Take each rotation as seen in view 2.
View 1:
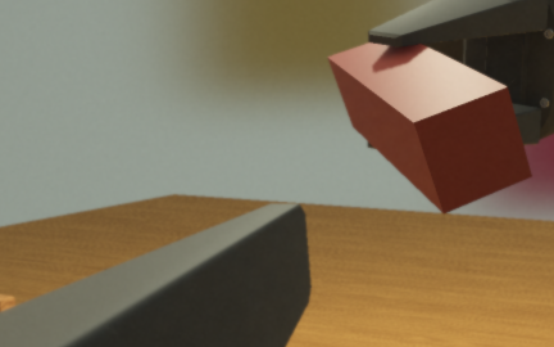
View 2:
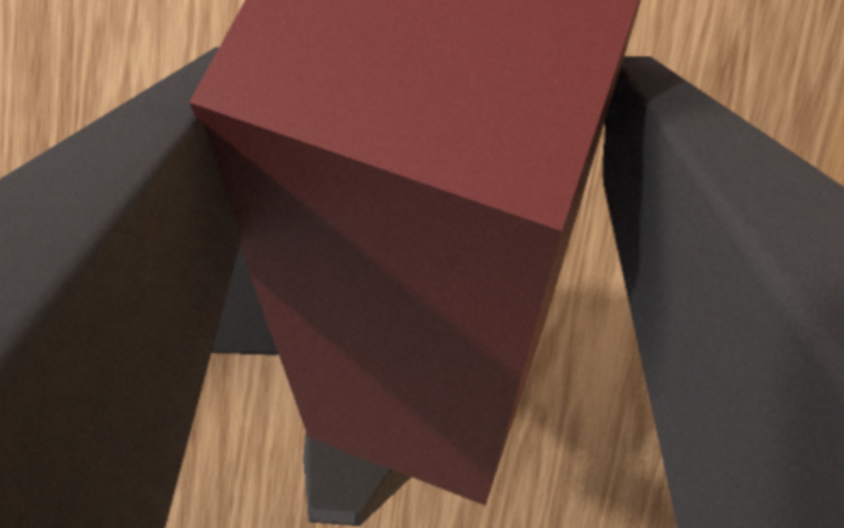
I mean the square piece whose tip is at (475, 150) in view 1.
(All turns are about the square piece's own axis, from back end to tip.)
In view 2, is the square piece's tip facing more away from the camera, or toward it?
away

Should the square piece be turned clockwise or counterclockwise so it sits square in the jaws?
counterclockwise

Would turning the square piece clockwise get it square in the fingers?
no
